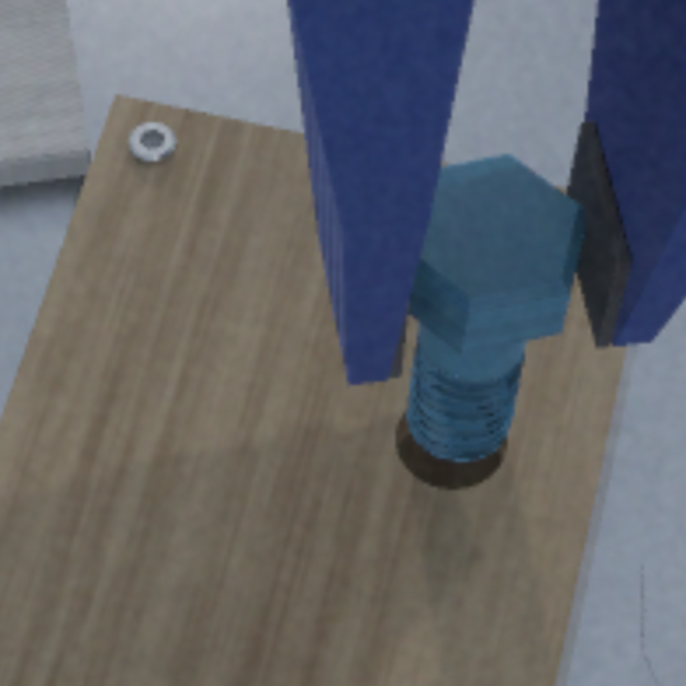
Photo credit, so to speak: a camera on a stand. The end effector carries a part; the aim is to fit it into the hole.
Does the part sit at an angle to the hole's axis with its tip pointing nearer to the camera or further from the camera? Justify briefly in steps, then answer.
If it were straight, the part would be seen about 30° from end-on
It's seen about 34° from end-on
Its upper end leans 34 - 30 = 4° further from the camera, so its tip points nearer to the camera
=> Nearer
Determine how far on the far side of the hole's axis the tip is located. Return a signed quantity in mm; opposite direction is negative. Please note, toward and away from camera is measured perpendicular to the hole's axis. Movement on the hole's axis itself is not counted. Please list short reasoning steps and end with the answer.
Tip at (458, 419), hole at (451, 439)
Gap along the axis ≈ 2.9 mm
Pushed straight in, it lands at (456, 435)
Its miss has a component of 5.3 px further from the camera
Scale that way ≈ 9.26 px/mm
Offset = 5.3 / 9.26 = 0.6 mm
=> 0.6
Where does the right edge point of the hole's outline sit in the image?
(507, 446)
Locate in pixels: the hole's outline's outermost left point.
(395, 433)
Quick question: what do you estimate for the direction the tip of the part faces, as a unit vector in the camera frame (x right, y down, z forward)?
[-0.06, 0.57, 0.82]
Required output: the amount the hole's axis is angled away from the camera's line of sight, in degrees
29 degrees
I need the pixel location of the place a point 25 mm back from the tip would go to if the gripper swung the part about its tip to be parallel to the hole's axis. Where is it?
(476, 274)
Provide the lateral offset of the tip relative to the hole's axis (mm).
0.7 mm
